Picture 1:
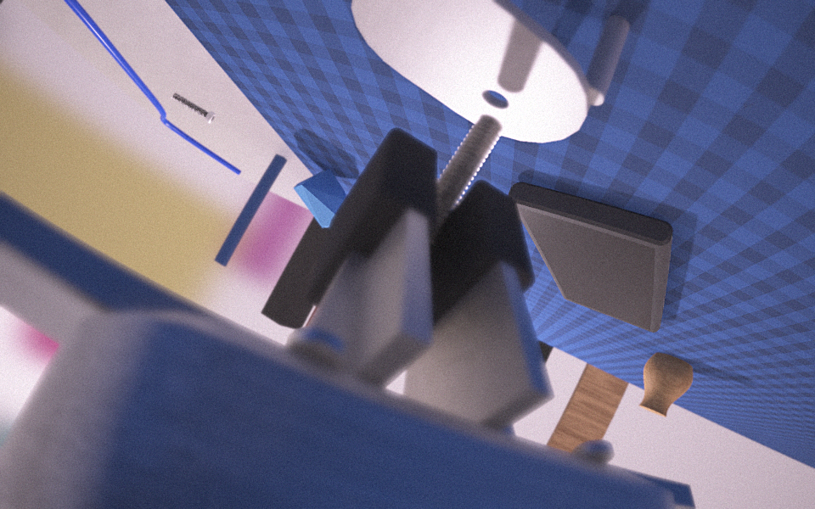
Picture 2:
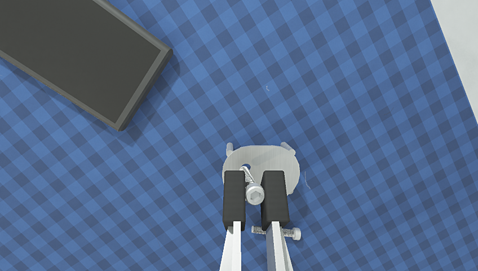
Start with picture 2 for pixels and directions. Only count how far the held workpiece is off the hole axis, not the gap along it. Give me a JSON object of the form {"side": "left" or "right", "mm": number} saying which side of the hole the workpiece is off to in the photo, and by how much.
{"side": "left", "mm": 1.7}
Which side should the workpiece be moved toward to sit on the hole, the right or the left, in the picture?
right
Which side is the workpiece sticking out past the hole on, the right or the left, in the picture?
left
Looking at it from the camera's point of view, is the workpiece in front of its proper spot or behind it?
front
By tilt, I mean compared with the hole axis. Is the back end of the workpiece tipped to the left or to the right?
right
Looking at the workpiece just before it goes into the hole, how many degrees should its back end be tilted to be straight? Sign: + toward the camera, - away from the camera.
-3°
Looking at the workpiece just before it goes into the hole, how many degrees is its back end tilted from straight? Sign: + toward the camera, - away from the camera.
+3°
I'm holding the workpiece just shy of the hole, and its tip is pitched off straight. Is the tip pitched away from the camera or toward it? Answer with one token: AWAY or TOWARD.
AWAY
